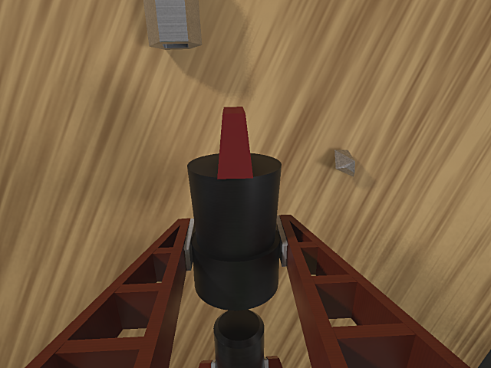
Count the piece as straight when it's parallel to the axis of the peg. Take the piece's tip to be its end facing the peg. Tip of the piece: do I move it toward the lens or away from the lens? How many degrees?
Away from the lens, 2°

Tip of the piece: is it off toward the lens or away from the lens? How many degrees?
Toward the lens, 2°

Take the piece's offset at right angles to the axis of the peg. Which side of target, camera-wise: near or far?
Far.

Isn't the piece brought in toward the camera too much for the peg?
No

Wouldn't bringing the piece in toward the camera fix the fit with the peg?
Yes
